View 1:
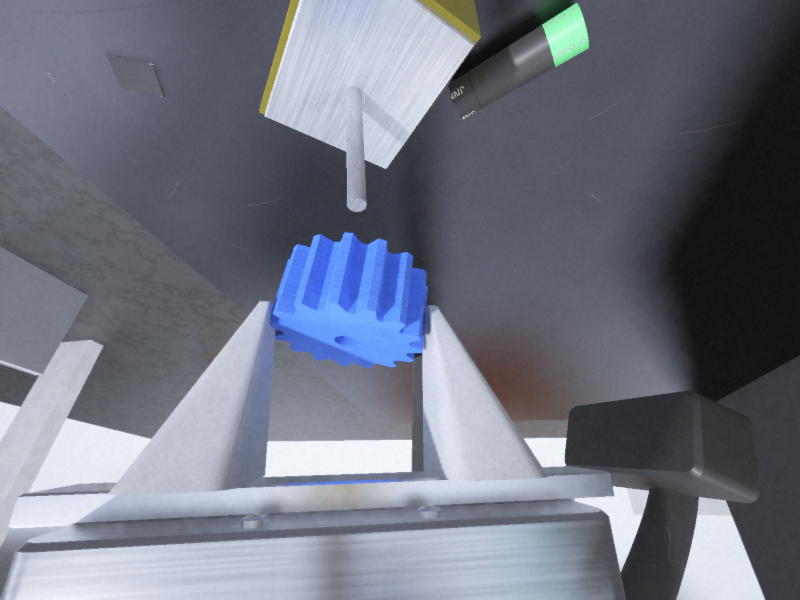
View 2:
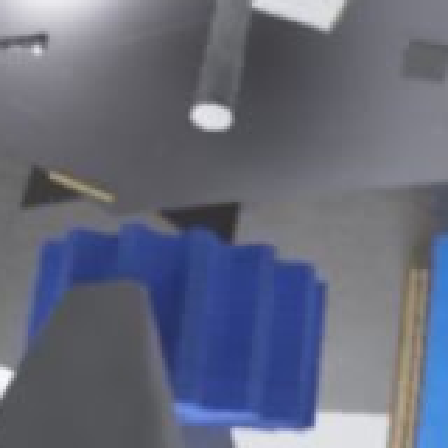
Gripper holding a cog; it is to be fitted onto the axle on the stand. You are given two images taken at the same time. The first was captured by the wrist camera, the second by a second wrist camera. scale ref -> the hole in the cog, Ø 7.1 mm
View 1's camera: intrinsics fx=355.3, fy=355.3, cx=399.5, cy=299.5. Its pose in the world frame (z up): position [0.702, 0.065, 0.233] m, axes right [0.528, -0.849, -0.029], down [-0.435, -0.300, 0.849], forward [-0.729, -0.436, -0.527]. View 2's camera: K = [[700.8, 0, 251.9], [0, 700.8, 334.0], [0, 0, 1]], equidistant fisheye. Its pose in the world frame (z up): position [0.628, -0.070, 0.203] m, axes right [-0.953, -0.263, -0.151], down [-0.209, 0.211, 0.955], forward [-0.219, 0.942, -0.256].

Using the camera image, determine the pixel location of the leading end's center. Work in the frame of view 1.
(358, 279)
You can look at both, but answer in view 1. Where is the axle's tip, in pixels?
(356, 205)
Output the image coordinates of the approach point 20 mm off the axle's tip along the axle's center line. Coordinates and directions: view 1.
(358, 251)
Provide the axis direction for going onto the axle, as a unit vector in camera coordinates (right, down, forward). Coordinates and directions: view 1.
[-0.08, -0.88, 0.47]
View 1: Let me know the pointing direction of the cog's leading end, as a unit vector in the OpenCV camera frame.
[0.10, -0.86, 0.50]
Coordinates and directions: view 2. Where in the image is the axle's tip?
(211, 117)
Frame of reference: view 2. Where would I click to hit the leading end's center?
(182, 274)
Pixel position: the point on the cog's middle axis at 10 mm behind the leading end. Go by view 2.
(174, 339)
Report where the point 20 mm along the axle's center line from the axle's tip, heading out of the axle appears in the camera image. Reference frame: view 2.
(193, 214)
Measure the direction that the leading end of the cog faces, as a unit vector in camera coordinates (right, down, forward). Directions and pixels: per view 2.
[0.10, -0.98, 0.20]
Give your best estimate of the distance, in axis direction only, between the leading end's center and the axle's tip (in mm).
30.8
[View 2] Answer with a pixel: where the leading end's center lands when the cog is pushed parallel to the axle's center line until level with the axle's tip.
(211, 117)
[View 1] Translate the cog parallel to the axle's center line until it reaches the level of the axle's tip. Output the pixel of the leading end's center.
(356, 205)
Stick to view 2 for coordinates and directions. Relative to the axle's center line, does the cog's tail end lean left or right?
Right
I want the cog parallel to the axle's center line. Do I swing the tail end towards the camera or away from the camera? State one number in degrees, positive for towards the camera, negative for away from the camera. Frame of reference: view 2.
10
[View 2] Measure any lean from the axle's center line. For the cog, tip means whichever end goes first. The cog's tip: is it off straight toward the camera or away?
Toward, by 10°.
